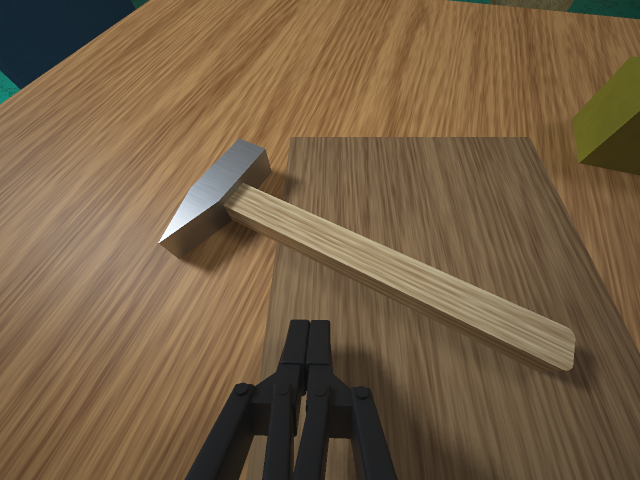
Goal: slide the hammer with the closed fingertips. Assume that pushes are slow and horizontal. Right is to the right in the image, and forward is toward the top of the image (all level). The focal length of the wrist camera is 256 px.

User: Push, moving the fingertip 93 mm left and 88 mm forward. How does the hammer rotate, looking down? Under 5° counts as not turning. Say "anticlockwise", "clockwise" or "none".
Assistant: clockwise

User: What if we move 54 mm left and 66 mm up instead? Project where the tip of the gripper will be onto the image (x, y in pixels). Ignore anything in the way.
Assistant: (125, 304)

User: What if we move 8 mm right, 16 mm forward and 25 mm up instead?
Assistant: (324, 291)
